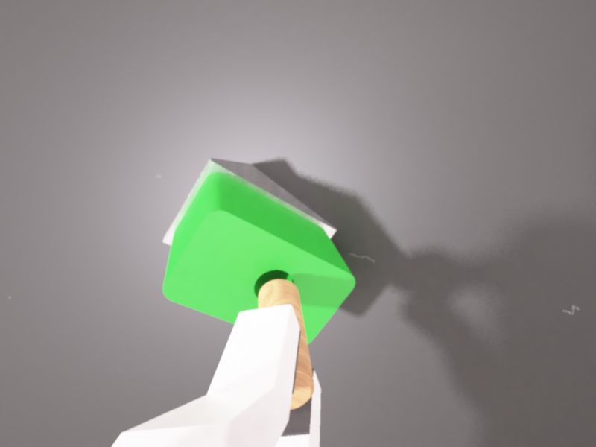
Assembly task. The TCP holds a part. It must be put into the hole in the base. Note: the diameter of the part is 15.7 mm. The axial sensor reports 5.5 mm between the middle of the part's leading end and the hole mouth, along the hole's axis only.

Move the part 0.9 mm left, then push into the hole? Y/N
No. Tilt the part's tail end 6 deg right and 2 deg away from the camera, pivoting on its tip. Then make that move, and guide it straight in.
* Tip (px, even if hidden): (278, 294)
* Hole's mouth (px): (274, 287)
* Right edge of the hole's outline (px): (293, 281)
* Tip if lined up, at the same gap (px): (276, 295)
